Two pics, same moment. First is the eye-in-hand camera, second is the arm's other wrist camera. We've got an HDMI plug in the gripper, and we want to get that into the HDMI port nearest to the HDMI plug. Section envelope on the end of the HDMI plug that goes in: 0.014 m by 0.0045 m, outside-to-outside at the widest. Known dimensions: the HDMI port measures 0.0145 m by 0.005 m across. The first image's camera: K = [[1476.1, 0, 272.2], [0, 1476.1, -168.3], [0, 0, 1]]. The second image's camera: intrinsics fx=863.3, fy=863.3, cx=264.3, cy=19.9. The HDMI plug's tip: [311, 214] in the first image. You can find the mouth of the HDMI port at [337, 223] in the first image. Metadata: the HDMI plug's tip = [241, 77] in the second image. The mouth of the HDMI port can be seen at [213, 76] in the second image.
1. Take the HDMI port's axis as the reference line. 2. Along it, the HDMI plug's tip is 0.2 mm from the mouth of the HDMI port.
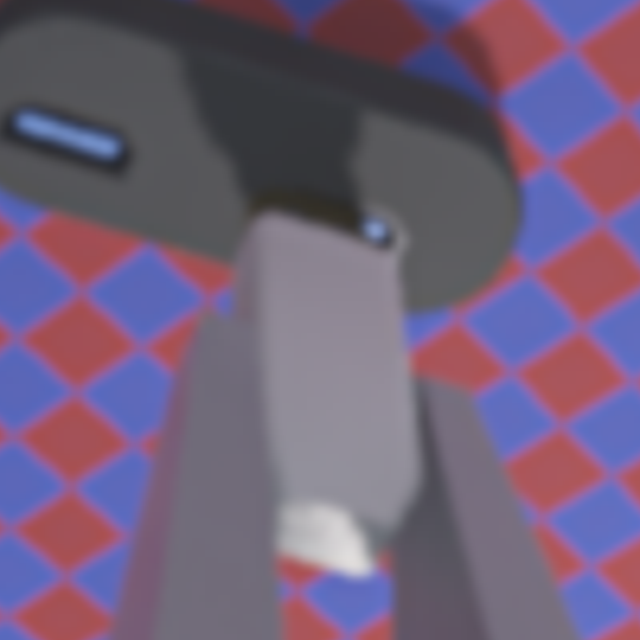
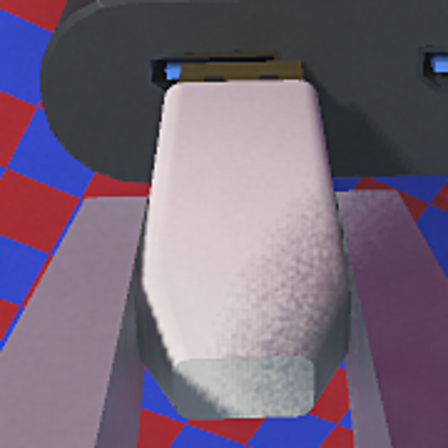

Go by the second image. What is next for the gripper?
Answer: Shift the HDMI plug 3.3 mm to the left. Then guide it straight in.
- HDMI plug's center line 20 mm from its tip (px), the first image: [317, 333]
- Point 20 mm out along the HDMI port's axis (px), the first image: [347, 343]
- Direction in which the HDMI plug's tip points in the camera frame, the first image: [-0.01, -0.36, 0.93]
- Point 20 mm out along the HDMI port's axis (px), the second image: [208, 175]
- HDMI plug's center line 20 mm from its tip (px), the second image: [242, 177]
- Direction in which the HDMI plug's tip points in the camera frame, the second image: [-0.03, -0.42, 0.91]
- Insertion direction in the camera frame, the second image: [-0.03, -0.42, 0.91]
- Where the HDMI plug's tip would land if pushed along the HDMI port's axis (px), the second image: [241, 77]
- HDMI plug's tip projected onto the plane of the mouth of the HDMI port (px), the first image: [311, 213]
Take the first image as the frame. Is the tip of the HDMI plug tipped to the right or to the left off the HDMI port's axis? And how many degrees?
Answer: 0.0°
